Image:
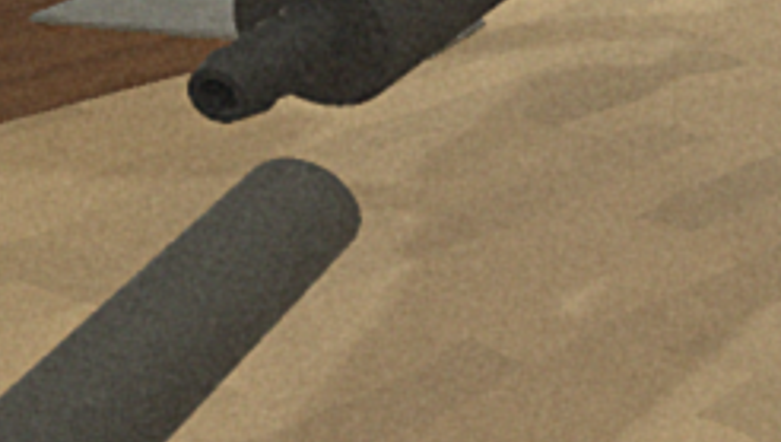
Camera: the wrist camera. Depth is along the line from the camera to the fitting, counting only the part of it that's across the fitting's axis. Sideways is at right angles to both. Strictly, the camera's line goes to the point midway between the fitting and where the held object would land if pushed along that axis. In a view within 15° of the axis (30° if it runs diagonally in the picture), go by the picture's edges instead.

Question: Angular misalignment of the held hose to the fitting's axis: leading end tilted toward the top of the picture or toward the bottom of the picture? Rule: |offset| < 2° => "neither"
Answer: up
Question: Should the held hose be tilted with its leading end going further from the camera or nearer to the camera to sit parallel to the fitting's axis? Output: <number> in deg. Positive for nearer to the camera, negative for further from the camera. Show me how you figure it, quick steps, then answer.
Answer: If it were straight, the held hose would be seen about 43° from end-on
It's seen about 42° from end-on
Its rear end leans 43 - 42 = 1° nearer to the camera, so its leading end points further from the camera
Answer: 1
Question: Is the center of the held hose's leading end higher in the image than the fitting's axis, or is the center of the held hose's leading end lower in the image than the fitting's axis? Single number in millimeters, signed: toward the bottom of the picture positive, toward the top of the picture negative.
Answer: 9.8
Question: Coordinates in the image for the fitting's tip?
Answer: (217, 96)
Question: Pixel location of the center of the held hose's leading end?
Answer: (303, 205)
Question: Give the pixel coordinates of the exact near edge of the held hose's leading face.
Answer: (343, 177)
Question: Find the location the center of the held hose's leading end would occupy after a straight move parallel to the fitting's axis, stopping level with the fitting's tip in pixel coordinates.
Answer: (317, 194)
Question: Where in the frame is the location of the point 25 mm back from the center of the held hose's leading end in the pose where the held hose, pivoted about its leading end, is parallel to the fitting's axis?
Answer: (61, 399)
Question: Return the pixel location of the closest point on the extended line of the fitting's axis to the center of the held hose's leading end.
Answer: (201, 106)
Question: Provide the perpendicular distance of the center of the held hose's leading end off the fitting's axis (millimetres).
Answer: 9.8 mm
